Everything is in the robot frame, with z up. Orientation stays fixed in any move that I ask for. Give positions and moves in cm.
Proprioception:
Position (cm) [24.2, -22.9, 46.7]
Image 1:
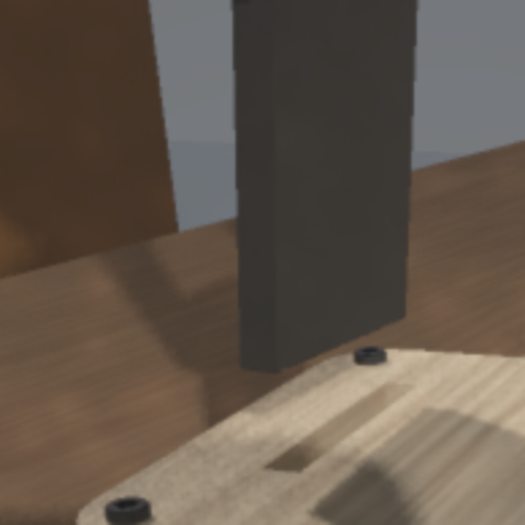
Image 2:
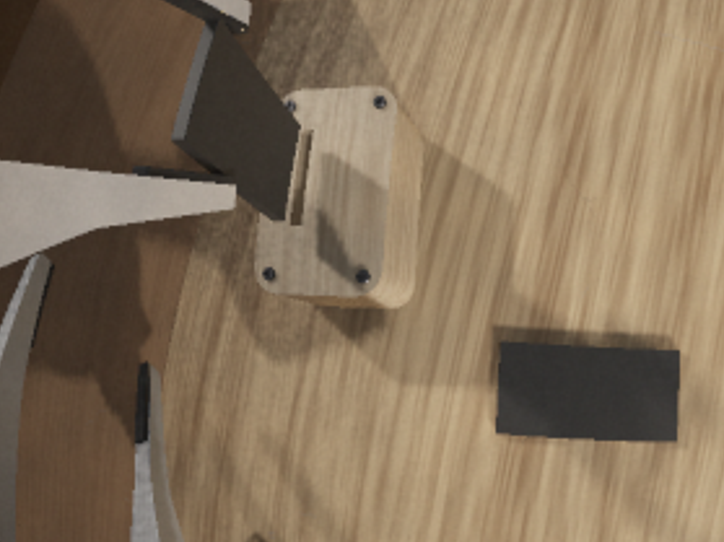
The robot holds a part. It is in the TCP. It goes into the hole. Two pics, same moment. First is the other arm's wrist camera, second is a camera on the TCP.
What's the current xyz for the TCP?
[24.2, -22.9, 46.7]

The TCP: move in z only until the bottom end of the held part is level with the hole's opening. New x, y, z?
[24.2, -22.9, 45.8]

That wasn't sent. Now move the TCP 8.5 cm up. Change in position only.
[0.0, 0.0, 8.5]
